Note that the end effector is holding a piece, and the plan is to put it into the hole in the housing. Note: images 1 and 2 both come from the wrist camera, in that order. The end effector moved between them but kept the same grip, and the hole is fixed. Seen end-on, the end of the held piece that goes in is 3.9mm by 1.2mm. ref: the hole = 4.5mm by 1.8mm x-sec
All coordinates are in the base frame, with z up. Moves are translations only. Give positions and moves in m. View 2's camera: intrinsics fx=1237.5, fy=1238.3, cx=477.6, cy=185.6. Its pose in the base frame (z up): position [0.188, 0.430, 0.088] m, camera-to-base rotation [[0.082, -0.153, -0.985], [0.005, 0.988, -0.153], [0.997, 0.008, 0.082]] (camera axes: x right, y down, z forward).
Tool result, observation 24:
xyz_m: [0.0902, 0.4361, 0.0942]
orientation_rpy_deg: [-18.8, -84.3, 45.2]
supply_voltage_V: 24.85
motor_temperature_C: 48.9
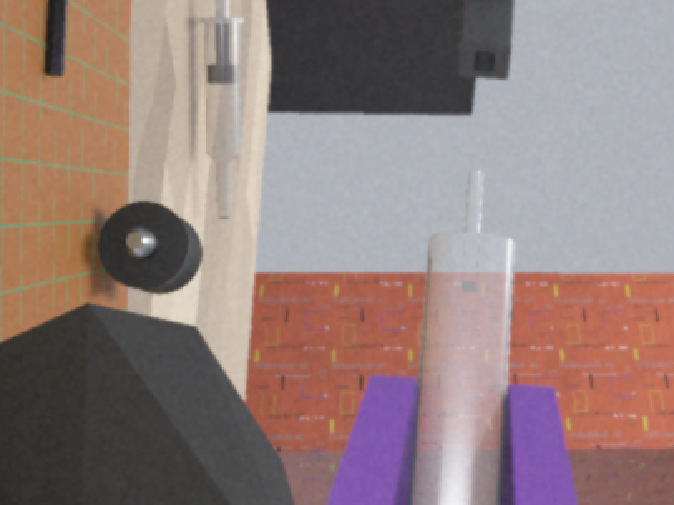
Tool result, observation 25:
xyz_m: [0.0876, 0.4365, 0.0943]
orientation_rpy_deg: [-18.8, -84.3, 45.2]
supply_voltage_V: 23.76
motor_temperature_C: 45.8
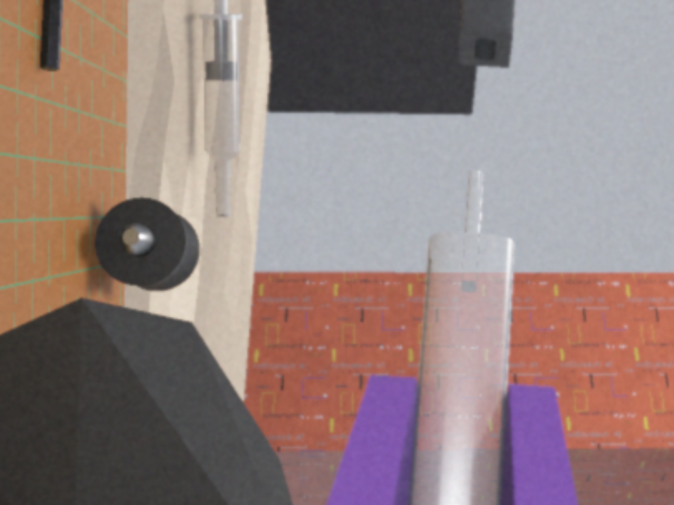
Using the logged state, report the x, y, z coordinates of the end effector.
[0.0876, 0.4365, 0.0943]

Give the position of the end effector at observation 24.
[0.0902, 0.4361, 0.0942]

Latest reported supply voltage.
23.76 V
